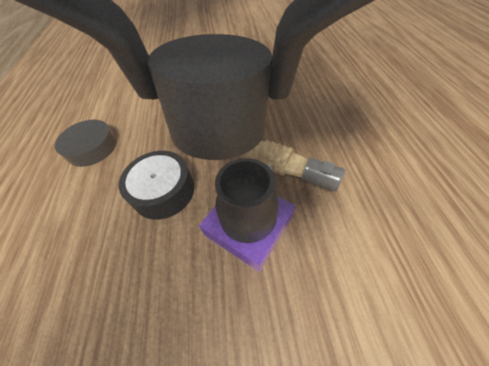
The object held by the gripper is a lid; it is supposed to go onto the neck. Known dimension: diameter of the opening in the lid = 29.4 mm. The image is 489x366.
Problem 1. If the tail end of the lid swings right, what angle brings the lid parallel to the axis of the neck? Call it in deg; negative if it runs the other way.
-4

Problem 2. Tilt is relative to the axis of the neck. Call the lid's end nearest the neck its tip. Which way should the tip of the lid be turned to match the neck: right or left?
Right

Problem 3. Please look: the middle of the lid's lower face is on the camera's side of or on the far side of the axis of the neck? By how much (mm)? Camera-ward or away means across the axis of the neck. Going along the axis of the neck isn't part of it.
2.5 mm to the far side

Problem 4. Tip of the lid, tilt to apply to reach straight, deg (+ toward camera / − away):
-5°
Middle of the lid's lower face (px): (218, 128)
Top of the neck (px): (244, 180)
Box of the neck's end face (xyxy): [215, 158, 274, 206]
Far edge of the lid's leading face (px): (215, 103)
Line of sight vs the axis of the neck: 35°
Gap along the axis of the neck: 30.7 mm
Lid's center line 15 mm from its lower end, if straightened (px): (210, 89)
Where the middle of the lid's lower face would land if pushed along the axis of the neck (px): (228, 178)
